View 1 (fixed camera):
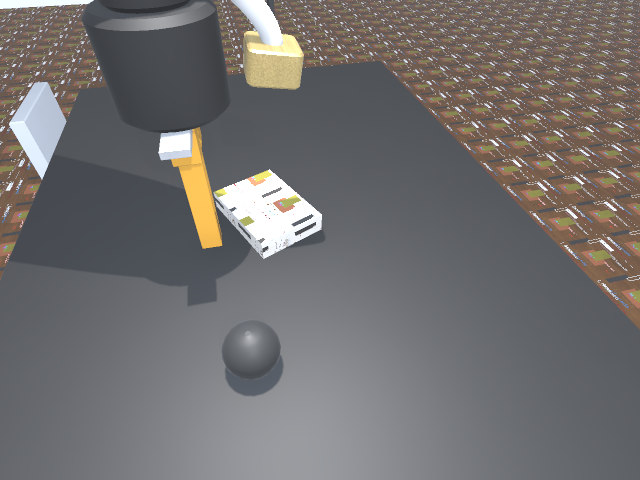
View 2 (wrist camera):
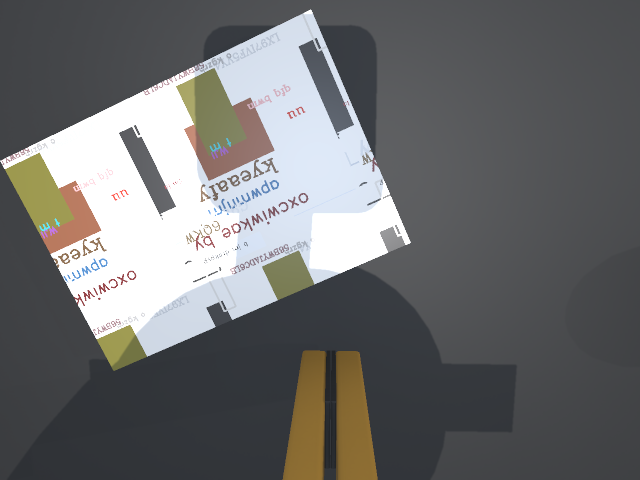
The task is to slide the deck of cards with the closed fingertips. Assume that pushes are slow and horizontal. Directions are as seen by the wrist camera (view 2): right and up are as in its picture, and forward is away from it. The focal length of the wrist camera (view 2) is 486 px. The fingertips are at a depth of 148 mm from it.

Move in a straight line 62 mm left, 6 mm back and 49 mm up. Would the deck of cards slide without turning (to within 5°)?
No.
